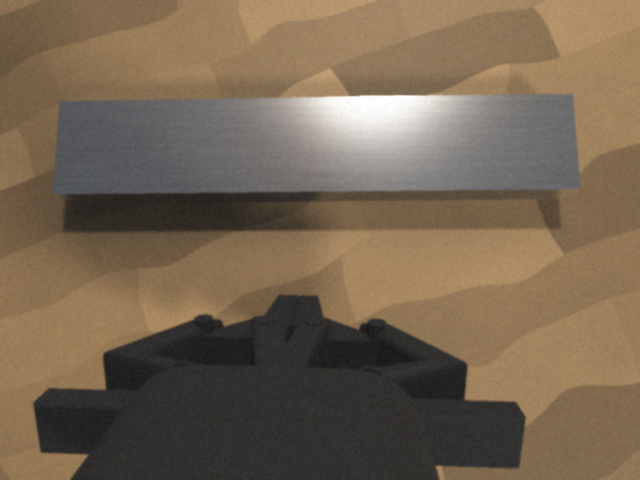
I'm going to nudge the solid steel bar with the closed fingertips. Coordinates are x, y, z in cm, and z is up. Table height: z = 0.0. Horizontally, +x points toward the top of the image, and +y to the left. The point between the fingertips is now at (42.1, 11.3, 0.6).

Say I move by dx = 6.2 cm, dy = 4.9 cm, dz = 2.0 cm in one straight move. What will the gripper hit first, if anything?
Nothing
